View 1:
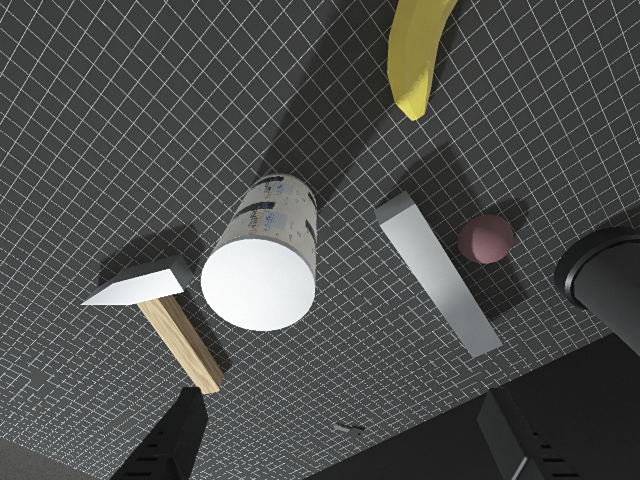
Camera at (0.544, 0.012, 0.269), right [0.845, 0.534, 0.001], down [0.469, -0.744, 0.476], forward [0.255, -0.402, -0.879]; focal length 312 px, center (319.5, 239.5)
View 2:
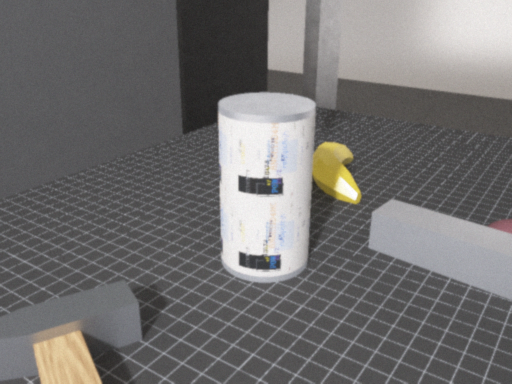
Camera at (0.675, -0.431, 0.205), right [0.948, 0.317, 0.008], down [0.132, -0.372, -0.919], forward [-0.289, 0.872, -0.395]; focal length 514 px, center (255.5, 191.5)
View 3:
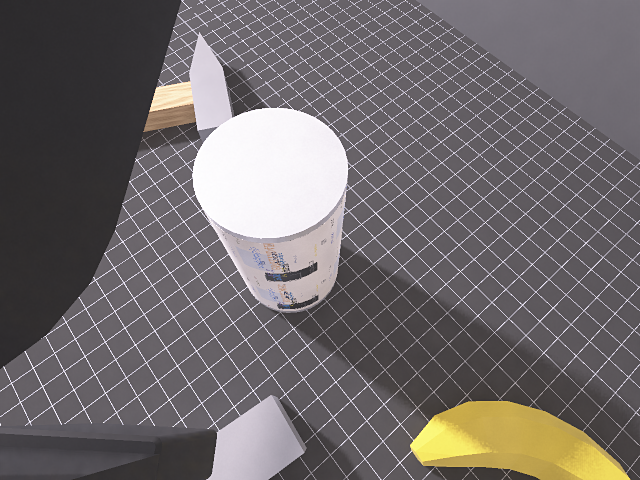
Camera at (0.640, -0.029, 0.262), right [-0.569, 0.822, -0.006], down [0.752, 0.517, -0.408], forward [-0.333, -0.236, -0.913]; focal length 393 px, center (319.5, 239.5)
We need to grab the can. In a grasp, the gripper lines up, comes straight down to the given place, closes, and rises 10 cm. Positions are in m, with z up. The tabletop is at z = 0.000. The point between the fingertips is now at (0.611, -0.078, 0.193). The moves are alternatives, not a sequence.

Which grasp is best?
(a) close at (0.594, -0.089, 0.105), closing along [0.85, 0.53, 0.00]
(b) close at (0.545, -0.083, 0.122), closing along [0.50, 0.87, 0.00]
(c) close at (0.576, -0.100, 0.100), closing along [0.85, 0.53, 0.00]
(c)

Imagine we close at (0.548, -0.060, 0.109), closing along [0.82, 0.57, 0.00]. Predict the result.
The fingers miss it, and close on air.

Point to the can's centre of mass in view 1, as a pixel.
(272, 239)

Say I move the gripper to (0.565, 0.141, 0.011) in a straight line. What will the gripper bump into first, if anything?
Nothing

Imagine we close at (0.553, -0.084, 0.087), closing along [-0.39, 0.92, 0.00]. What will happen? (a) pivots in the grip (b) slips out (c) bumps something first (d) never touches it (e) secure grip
c

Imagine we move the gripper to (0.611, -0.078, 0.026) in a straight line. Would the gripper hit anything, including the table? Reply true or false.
true

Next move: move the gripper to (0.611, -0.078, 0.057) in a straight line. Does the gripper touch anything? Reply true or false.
true

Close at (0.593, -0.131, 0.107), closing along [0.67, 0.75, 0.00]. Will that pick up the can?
No

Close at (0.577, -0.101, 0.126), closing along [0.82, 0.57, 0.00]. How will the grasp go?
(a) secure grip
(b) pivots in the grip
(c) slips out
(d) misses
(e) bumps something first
d

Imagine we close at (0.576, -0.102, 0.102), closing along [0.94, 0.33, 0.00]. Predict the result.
It's held firmly, and lifts cleanly.

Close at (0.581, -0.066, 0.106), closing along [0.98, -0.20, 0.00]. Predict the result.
It slips out as the fingers close.

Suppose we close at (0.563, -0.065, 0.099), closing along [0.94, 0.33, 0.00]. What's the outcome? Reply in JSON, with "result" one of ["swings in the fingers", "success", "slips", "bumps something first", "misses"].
{"result": "slips"}
